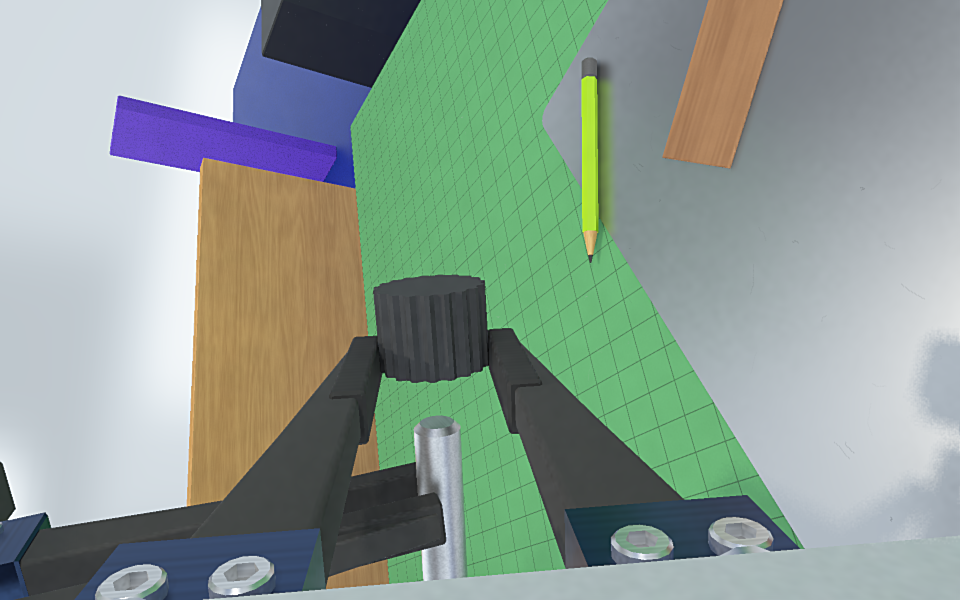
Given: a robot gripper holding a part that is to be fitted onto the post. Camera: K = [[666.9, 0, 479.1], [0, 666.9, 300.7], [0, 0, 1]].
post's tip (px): [436, 422]
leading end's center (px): [435, 364]
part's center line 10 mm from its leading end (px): [431, 314]
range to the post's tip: 12.8 cm
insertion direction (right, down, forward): [0.04, 0.98, 0.21]
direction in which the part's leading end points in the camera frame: [0.06, 0.98, 0.21]
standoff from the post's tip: 10.0 mm
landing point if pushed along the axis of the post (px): [438, 414]
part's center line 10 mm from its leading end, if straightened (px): [432, 314]
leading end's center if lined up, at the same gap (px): [434, 371]
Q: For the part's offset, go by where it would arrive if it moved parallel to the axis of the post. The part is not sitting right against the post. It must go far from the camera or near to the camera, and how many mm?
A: Near to the camera, by 4.0 mm.
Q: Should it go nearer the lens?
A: Yes
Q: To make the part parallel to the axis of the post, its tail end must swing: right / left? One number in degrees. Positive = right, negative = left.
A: 1
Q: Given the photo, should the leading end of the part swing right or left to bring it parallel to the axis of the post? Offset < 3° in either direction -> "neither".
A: neither
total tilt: 1°
